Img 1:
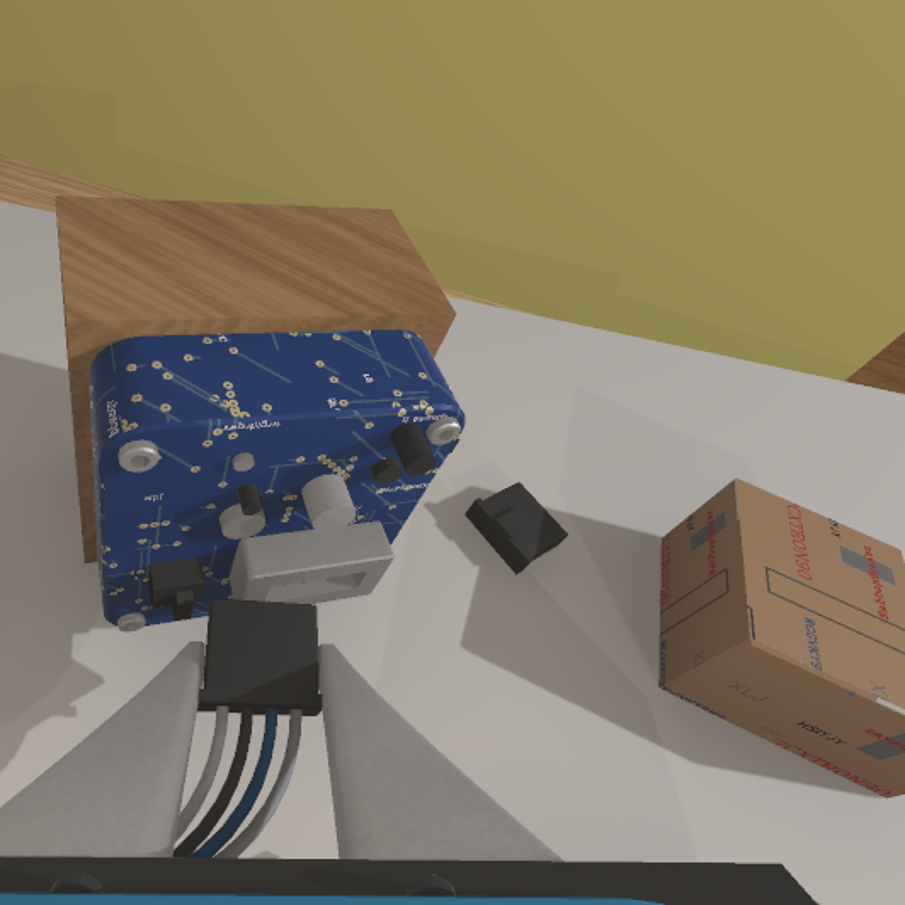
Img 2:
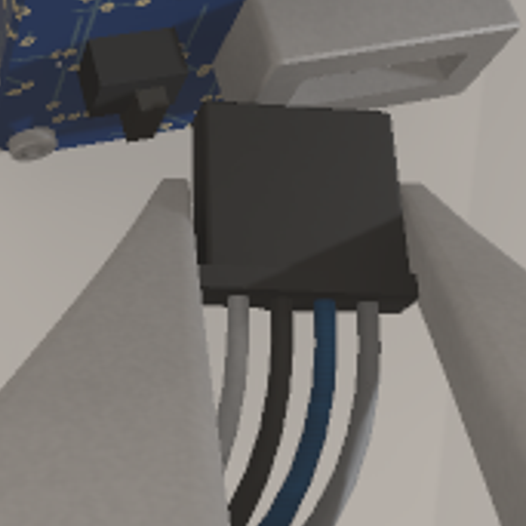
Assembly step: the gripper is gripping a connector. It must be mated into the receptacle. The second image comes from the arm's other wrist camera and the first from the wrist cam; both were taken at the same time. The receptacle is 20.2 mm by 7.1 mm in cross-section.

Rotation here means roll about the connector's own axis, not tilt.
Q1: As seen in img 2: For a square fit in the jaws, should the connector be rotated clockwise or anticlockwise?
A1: anticlockwise
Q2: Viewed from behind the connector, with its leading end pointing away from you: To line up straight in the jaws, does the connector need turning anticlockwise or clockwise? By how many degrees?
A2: 6 deg anticlockwise
